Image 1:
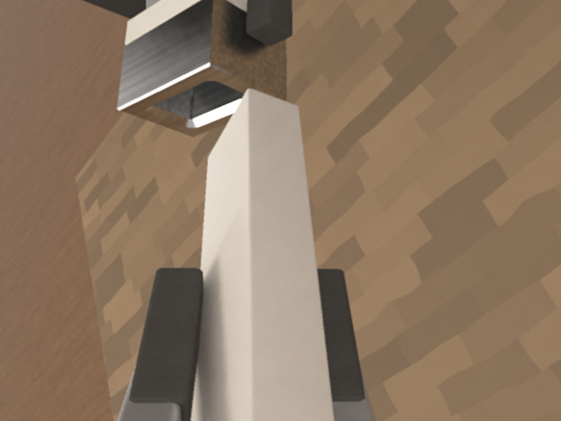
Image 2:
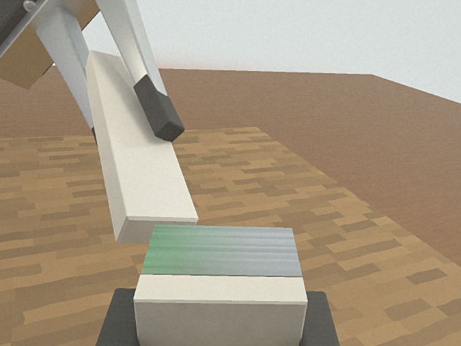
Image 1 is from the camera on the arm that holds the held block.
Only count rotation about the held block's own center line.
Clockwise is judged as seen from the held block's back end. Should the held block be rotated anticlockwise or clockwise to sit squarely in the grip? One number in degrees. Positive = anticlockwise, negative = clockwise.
+24.3
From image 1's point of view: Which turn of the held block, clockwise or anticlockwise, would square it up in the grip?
Anticlockwise
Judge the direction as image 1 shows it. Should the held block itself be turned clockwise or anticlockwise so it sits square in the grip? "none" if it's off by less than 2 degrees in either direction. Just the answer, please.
Anticlockwise
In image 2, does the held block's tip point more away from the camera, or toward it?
Toward
